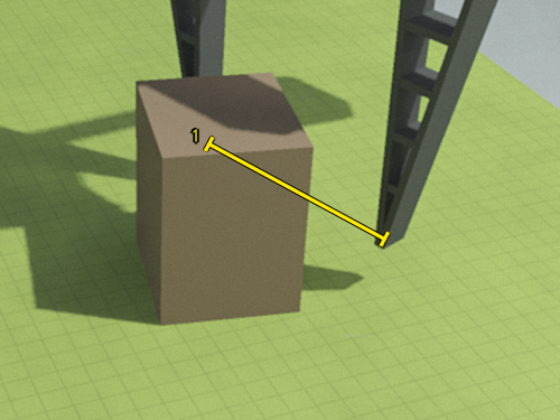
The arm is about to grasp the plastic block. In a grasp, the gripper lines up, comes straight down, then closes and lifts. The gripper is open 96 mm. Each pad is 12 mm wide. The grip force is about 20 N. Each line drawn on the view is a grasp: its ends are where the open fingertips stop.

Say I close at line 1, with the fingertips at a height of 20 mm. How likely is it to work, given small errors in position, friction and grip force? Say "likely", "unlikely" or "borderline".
unlikely
